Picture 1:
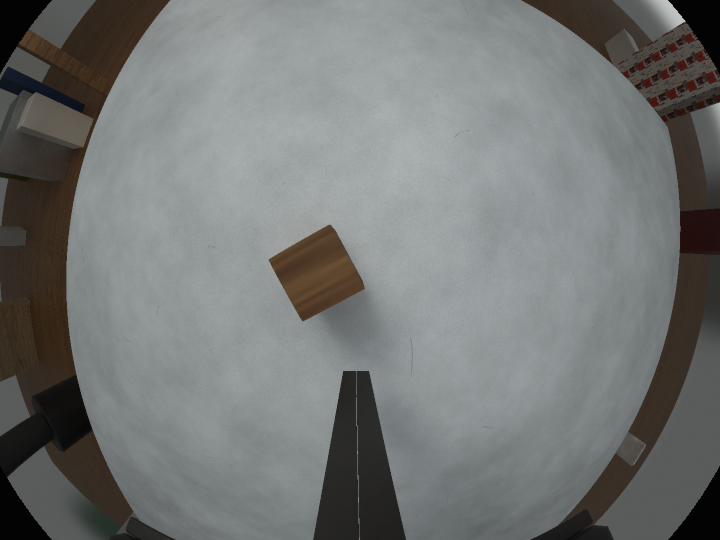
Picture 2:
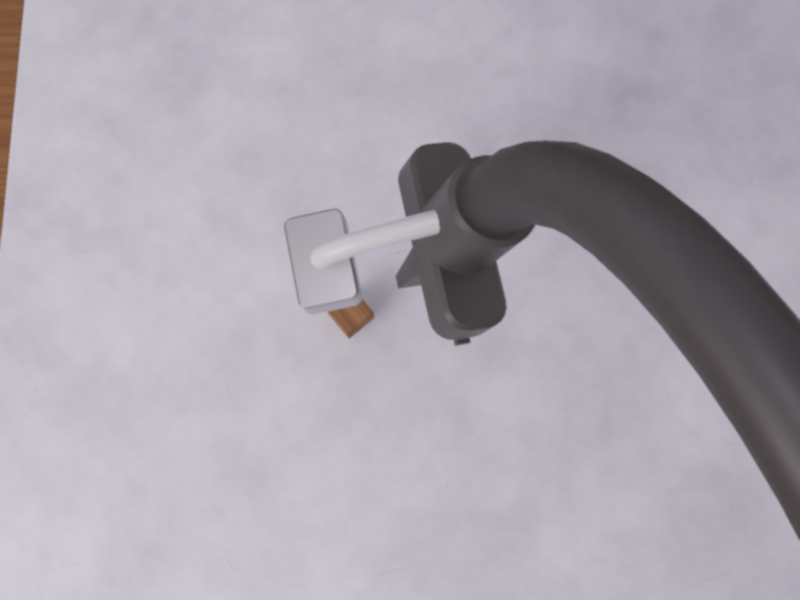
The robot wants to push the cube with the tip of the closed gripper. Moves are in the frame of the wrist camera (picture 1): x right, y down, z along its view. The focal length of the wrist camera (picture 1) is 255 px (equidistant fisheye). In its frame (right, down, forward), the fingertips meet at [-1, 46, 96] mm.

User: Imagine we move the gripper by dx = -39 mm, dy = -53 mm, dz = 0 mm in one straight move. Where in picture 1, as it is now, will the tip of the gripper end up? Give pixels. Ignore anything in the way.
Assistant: [258, 251]

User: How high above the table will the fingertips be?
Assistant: 13 mm

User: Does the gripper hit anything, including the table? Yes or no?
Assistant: Yes

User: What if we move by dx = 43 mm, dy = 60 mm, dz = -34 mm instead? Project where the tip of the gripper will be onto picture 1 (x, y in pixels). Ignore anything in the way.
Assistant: [458, 525]

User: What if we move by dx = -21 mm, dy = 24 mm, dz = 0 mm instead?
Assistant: [307, 428]

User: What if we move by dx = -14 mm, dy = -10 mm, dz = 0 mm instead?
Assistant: [321, 359]
